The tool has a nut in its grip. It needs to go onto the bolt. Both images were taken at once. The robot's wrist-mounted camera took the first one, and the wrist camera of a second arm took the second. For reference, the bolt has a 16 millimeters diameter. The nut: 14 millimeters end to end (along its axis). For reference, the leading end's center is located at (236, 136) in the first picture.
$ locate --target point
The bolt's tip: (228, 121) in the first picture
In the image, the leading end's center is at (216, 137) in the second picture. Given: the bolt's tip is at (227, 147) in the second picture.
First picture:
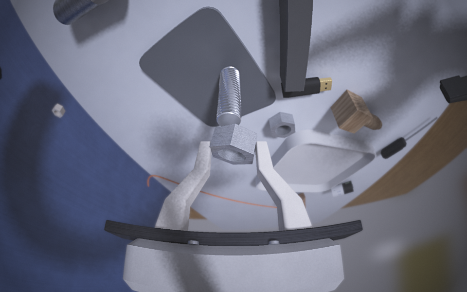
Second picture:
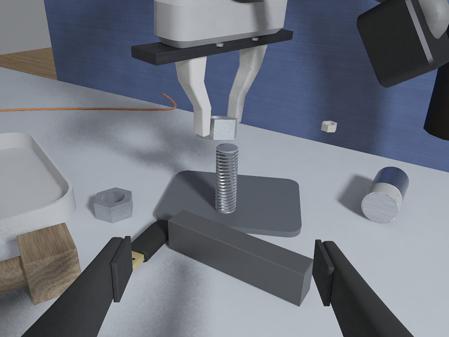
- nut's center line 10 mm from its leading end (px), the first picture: (233, 150)
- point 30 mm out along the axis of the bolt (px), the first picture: (228, 164)
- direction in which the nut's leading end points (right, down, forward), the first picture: [0.21, -0.88, 0.43]
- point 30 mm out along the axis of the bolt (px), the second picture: (228, 105)
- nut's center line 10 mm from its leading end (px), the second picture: (217, 122)
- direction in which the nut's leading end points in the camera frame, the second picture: [-0.07, 0.97, 0.23]
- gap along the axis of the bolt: 7 mm
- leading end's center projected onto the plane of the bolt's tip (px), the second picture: (216, 146)
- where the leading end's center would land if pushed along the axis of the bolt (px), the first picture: (236, 127)
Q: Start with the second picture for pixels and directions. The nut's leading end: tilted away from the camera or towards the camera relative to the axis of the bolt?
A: towards
